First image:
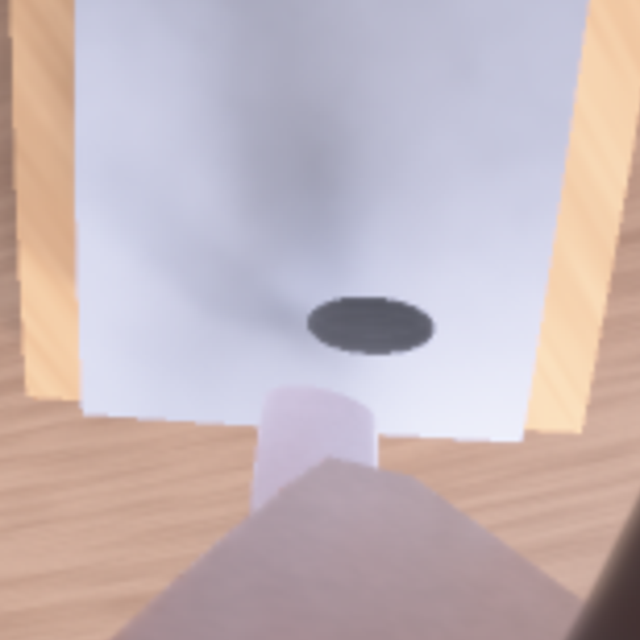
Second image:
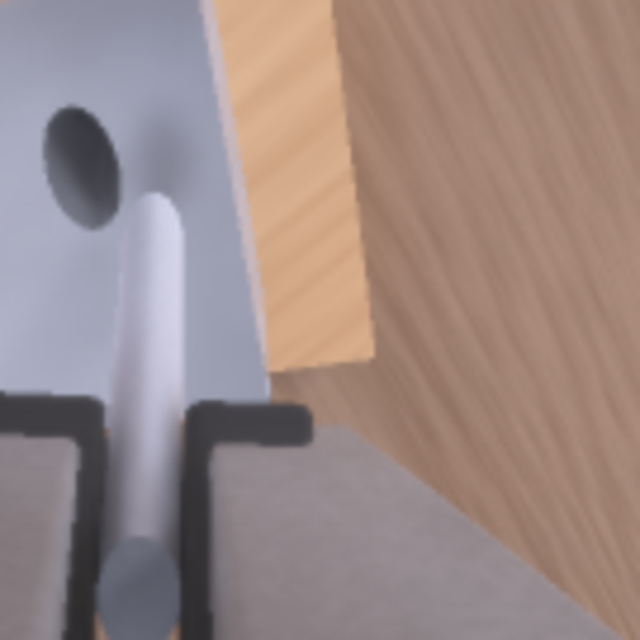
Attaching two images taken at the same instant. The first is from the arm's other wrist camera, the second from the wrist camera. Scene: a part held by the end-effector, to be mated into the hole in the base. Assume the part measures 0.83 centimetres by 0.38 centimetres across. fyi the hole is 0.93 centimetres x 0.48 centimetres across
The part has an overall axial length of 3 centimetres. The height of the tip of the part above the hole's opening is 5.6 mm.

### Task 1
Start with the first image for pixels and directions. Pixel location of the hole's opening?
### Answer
(370, 325)
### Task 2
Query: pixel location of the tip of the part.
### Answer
(319, 411)
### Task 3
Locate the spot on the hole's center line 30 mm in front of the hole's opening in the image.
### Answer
(374, 594)
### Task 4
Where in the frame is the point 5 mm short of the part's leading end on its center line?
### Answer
(317, 451)
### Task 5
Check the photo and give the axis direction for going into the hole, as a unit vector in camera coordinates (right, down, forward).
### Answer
[-0.01, -0.48, 0.88]
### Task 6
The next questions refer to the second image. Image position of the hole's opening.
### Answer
(82, 169)
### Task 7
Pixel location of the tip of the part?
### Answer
(152, 250)
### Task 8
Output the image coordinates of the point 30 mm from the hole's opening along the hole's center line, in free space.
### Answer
(43, 479)
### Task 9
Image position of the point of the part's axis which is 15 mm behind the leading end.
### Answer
(146, 400)
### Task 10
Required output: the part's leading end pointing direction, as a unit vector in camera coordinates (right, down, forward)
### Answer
[-0.01, -0.48, 0.88]
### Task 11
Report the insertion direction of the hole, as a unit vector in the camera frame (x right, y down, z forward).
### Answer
[-0.01, -0.48, 0.88]
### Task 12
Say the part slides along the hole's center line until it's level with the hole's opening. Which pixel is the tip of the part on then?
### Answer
(154, 203)
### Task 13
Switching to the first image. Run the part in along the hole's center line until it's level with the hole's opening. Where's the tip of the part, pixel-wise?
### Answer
(322, 371)
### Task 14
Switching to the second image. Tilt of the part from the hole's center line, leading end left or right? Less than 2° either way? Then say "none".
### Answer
none
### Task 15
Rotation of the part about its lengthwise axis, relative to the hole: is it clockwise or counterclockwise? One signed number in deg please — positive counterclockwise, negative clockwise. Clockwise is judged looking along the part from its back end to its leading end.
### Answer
-12.1
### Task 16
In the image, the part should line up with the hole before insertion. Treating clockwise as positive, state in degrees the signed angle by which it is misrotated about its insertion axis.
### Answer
+12.1°
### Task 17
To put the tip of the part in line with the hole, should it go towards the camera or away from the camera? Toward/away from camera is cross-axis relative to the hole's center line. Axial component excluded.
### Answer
Towards
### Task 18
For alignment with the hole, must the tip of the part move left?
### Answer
Yes
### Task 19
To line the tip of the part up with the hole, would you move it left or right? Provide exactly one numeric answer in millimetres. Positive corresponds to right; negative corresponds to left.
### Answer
-4.8
